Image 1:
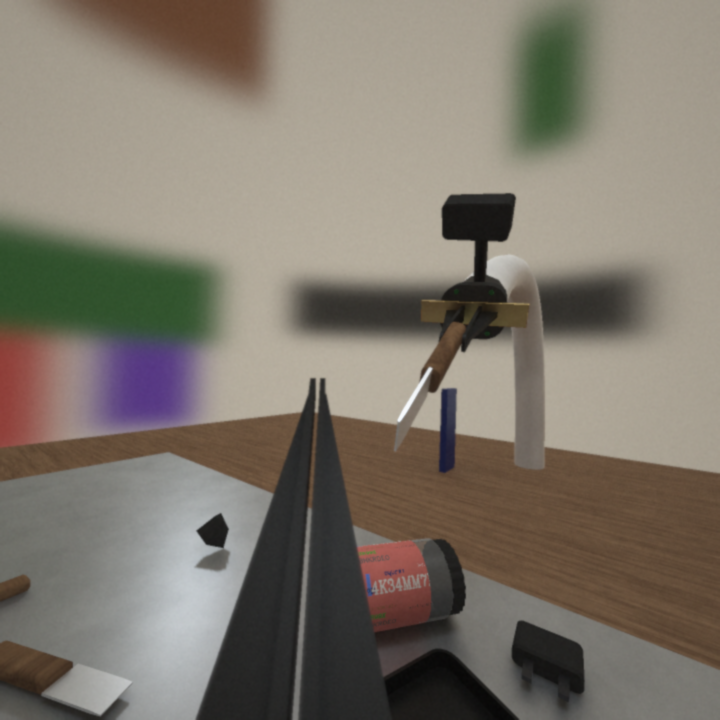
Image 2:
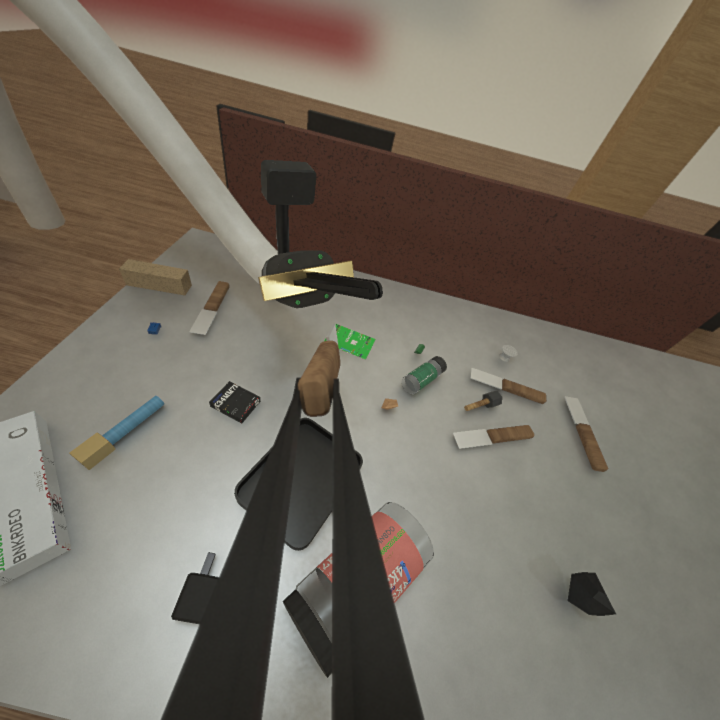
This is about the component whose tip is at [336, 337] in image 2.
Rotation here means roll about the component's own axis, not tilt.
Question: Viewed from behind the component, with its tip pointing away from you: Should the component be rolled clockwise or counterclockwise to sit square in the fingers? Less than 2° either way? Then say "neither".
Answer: Clockwise
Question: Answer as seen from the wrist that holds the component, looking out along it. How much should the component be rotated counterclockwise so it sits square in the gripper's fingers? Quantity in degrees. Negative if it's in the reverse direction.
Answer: -9
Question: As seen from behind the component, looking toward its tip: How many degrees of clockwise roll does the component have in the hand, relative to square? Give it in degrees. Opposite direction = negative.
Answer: -9
